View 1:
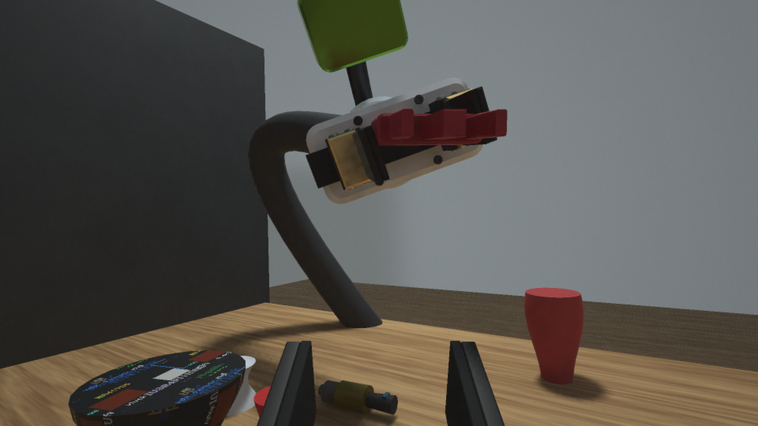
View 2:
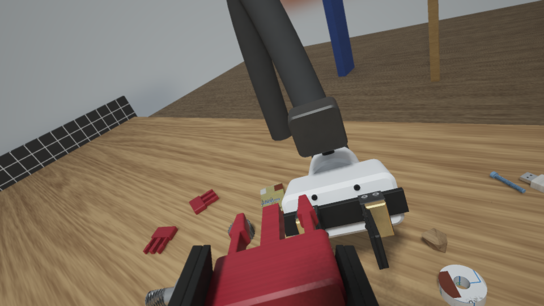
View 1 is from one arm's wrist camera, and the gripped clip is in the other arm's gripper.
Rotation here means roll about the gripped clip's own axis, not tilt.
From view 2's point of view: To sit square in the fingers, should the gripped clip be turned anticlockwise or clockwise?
Clockwise

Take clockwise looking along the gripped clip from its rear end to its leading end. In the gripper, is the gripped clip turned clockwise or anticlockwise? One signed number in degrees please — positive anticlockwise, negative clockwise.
18.7

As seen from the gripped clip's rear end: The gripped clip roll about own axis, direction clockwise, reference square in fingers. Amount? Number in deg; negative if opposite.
-18.7
